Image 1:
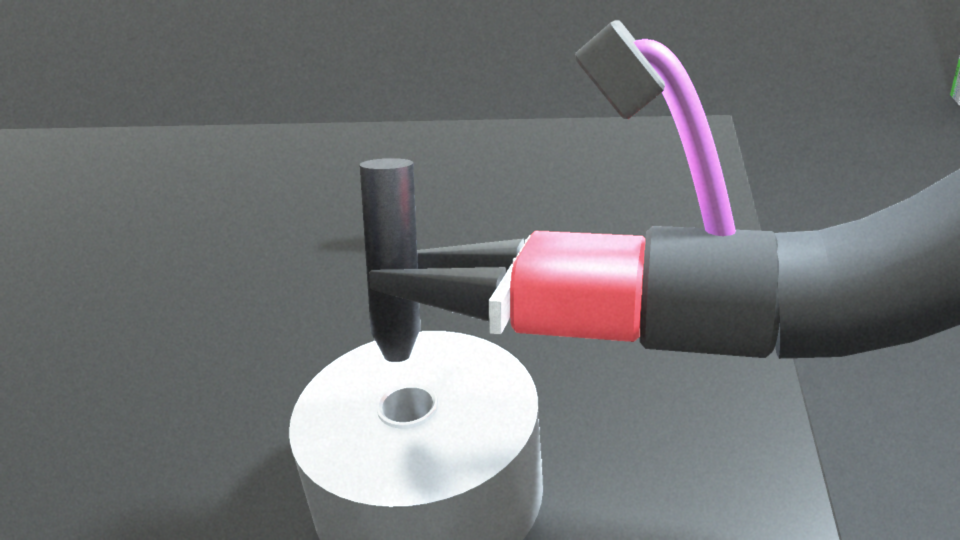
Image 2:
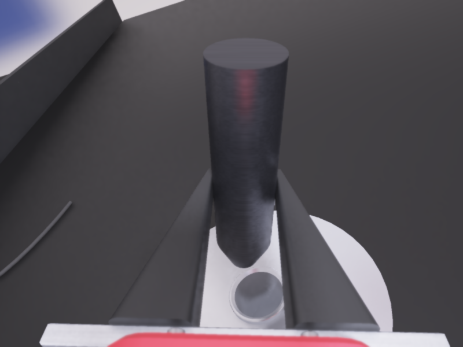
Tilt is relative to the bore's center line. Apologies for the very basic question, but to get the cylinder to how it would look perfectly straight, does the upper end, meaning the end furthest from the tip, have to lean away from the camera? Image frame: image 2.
Yes

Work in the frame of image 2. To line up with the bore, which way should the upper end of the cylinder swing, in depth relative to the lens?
Away from the lens

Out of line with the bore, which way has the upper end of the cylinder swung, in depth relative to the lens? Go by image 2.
Toward the lens

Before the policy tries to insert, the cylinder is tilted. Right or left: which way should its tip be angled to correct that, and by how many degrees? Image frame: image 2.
Right, 14 degrees

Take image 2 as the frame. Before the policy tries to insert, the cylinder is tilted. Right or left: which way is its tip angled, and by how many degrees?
Left, 14 degrees

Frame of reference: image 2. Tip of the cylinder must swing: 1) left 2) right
2

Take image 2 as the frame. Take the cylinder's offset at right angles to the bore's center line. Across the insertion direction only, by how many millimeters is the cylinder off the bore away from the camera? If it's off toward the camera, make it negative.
+1.0 mm

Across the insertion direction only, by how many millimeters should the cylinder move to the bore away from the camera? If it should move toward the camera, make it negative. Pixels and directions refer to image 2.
-1.0 mm
